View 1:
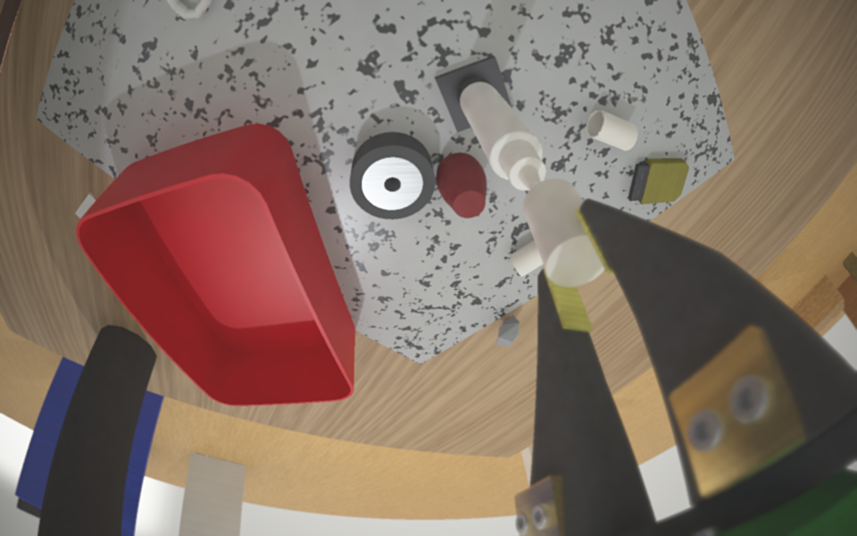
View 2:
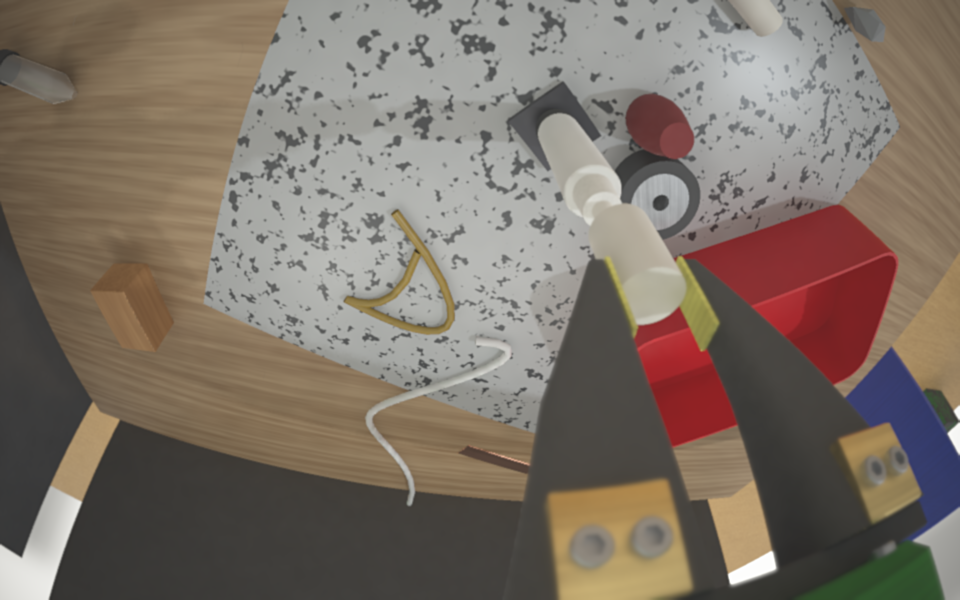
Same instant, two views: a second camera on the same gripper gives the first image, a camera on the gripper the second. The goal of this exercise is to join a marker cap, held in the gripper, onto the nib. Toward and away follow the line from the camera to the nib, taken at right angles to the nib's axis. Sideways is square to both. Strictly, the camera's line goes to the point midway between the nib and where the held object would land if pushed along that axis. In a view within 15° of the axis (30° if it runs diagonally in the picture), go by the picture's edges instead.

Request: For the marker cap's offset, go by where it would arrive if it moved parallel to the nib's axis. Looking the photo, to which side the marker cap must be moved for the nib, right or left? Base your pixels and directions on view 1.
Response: Left

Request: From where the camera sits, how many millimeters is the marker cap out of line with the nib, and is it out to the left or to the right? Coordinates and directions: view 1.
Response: 1.6 mm, to the right

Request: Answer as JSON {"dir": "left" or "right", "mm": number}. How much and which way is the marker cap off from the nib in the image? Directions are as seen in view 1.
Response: {"dir": "right", "mm": 1.6}

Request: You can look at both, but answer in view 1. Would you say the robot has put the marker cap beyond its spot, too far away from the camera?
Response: Yes

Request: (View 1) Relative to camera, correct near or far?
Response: Near

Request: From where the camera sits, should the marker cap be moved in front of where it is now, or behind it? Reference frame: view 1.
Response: in front

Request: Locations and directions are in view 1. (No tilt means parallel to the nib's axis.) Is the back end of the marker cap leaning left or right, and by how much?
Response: Left, 3°

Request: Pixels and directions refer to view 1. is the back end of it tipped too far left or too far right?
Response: left

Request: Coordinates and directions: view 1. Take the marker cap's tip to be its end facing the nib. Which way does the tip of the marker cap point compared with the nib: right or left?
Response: Right
